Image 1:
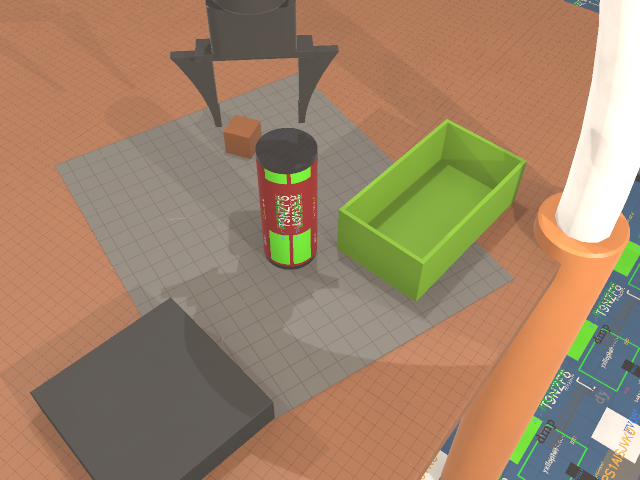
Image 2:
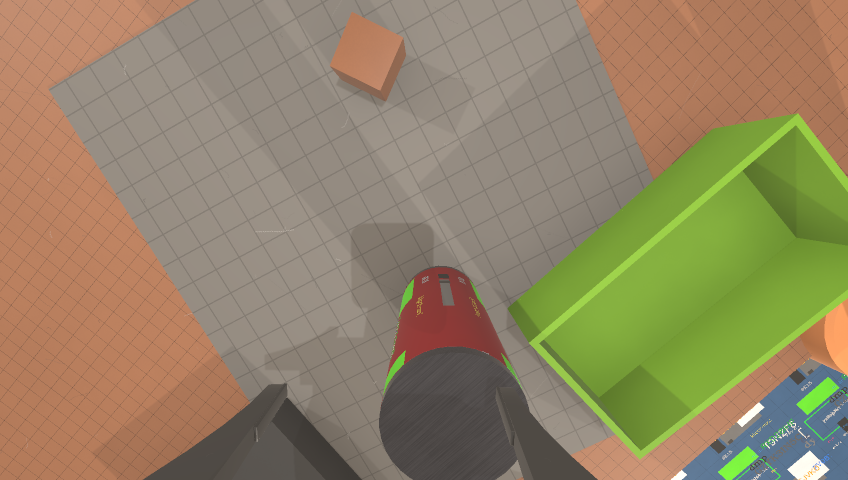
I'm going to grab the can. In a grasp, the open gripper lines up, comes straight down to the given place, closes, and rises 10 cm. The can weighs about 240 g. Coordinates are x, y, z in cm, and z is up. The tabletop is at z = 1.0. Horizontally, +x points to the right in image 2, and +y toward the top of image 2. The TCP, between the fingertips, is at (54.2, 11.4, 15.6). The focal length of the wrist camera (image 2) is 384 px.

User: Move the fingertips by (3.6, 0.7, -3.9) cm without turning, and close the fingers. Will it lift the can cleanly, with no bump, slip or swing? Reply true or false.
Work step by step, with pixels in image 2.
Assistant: Open fingertips: (408, 323) and (566, 325)
Their height above the table: 10.7 cm
Way in: clear.
The fingers overlap it by 2.7 cm from their tips.
They only catch its edge, so the first finger pushes it aside.
Answer: false
